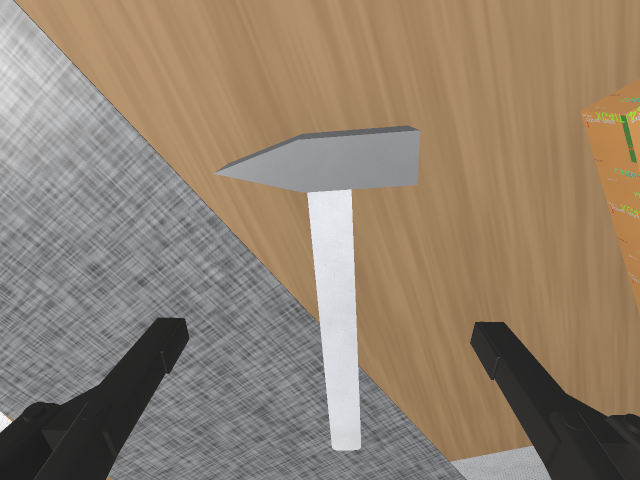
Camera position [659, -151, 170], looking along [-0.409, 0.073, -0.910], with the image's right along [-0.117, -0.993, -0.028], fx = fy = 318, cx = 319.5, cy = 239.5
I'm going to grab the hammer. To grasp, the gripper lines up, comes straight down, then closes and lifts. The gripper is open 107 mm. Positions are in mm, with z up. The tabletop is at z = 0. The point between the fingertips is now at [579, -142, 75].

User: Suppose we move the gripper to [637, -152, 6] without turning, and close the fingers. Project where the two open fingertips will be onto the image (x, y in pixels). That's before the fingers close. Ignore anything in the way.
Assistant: [228, 143] and [445, 143]

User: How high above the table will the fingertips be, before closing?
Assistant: 6 mm

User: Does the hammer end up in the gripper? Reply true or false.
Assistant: false

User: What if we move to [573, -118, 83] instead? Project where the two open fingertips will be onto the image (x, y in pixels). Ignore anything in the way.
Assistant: [120, 361] and [410, 366]

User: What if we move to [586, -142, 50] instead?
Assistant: [206, 279] and [450, 282]

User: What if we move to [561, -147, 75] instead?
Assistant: [212, 363] and [481, 367]

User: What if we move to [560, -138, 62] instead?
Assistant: [202, 344] and [447, 347]

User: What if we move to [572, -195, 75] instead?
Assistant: [328, 332] and [619, 336]

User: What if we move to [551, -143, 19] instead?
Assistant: [243, 302] and [430, 305]
